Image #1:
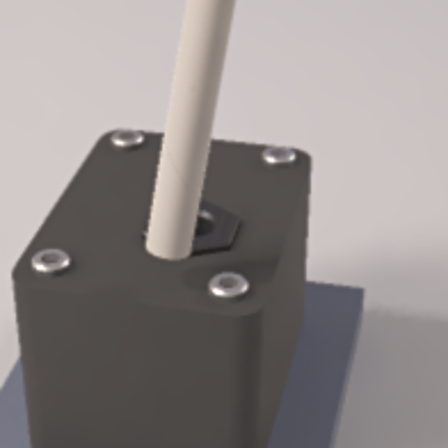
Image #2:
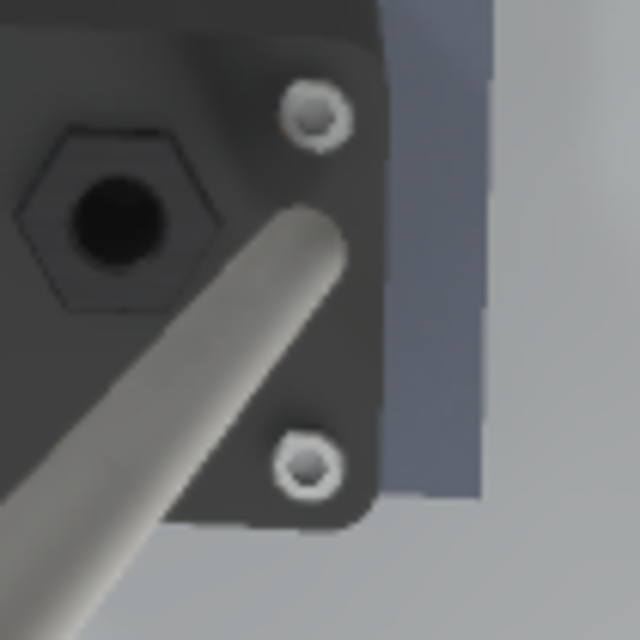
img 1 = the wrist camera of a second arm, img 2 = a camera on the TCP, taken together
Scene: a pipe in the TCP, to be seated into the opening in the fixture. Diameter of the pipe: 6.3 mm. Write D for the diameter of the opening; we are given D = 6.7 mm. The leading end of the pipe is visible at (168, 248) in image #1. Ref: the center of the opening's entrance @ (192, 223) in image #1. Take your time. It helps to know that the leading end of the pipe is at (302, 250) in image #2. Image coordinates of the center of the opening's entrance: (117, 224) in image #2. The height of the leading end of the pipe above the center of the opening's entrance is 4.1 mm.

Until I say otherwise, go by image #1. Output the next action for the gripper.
Tilt the pipe's rear end 9.6° left and 5.8° to the near side, pivoting on its leading end. Move the pipe 3.5 mm right and 13.3 mm to the far side. Then slide it straight in.

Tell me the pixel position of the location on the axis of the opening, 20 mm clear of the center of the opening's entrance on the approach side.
(191, 105)

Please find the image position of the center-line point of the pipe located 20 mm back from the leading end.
(191, 117)

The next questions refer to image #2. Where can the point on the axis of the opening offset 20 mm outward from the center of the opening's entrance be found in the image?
(103, 310)

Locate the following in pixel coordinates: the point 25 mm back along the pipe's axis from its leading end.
(252, 310)

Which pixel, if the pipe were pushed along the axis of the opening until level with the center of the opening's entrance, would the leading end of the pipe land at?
(301, 233)

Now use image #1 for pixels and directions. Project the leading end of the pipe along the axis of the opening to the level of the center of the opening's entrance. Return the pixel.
(168, 272)

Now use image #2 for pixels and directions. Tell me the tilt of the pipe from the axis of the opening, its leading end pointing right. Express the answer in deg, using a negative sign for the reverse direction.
8.4

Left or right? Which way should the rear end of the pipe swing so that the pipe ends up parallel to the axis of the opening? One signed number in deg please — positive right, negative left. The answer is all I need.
8.4
